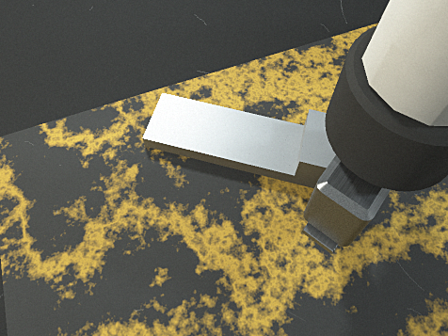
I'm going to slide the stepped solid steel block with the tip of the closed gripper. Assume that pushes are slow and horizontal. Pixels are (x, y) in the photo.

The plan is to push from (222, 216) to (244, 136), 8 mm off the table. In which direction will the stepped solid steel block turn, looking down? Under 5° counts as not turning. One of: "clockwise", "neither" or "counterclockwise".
clockwise
